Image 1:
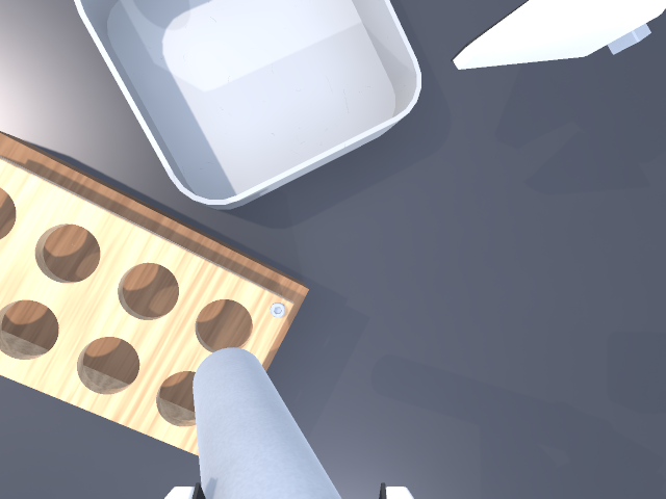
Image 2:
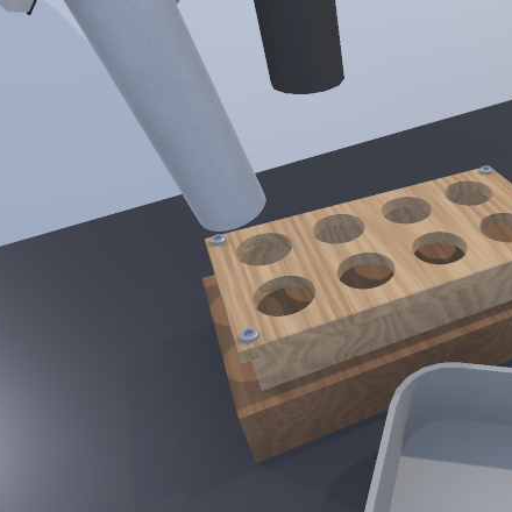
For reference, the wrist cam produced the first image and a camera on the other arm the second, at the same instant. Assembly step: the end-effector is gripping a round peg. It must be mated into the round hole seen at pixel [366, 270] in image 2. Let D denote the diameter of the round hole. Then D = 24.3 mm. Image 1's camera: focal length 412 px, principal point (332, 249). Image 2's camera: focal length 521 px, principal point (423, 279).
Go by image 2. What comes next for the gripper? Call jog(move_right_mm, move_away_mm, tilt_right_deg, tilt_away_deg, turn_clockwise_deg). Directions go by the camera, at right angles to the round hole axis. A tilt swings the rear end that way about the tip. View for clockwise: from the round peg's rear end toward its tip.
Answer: jog(44.5, 1.1, 9, 6, 0)
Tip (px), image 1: (229, 381)
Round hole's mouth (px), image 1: (148, 291)
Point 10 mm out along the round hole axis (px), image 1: (141, 295)
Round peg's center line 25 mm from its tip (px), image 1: (239, 412)
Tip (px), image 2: (232, 207)
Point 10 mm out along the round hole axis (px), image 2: (364, 250)
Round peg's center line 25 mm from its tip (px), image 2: (200, 147)
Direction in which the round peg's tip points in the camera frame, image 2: [0.14, 0.66, 0.74]
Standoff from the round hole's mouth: 39.2 mm
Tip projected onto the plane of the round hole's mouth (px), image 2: (256, 292)
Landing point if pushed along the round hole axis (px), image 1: (236, 350)

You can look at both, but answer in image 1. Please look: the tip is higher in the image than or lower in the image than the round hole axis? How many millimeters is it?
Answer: 26.5 mm lower
